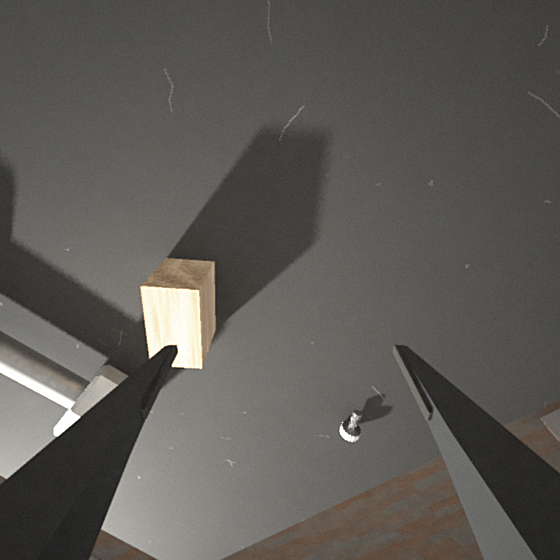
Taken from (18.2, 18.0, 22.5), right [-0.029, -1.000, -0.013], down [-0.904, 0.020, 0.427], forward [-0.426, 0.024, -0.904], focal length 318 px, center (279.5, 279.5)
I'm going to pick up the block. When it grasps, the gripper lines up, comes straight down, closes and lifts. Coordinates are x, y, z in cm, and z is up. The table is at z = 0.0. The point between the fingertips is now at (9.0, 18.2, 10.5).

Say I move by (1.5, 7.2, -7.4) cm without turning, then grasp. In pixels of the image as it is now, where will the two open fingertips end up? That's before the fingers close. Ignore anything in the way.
(99, 262) and (250, 261)

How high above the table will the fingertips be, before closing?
3.1 cm

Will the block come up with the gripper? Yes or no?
No
